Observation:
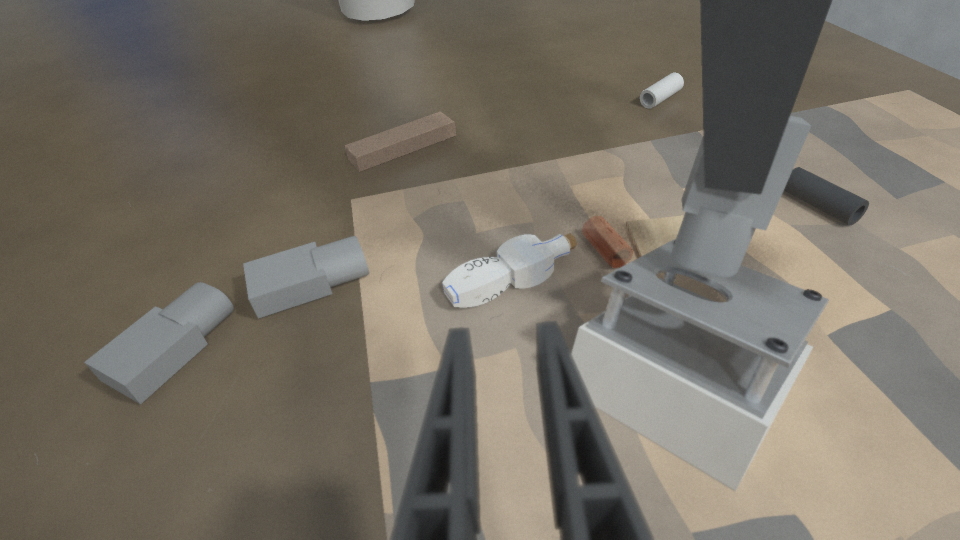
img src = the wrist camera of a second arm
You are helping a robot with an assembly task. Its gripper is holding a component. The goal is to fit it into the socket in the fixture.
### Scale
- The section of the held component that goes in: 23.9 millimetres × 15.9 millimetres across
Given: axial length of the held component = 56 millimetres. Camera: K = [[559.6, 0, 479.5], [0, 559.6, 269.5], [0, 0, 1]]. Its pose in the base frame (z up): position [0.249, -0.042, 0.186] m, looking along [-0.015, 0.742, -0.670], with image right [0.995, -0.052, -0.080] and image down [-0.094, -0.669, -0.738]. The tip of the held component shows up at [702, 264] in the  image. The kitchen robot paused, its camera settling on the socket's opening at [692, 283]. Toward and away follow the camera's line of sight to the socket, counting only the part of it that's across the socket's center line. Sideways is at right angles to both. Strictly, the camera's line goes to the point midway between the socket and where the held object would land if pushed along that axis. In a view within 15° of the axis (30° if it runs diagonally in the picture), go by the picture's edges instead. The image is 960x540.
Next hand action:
Tilt the component's rear end 3° farther from the camera, pivoting on its tip. Twist it 24° clockwise, as seen from its rear end. Then push it straight in.
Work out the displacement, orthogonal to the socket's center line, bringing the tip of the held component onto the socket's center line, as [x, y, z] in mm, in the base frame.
[-0.9, 0.4, 0.1]
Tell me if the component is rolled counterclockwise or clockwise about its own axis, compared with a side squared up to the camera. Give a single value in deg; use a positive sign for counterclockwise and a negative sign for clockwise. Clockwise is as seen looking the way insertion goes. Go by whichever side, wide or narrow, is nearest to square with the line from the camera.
12
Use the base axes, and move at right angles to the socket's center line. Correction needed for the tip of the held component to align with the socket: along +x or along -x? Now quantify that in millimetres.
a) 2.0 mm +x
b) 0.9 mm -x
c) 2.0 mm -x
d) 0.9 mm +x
b
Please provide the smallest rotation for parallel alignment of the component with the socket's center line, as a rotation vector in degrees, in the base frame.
[-2, 1, 0]
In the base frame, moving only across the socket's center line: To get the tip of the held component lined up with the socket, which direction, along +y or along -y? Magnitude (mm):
0.4 mm +y
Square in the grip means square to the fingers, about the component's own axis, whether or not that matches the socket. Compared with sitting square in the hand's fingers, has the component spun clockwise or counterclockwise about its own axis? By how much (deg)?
14° counterclockwise
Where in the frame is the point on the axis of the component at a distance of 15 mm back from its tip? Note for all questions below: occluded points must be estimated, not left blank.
[717, 227]
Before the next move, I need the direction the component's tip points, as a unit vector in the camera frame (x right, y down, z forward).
[-0.15, 0.87, 0.47]
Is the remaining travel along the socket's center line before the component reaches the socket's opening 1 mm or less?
No
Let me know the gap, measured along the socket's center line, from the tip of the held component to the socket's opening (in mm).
8.3
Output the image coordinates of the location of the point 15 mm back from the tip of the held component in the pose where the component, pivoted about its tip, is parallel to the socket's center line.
[716, 226]
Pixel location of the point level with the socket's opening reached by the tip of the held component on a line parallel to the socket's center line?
[695, 284]
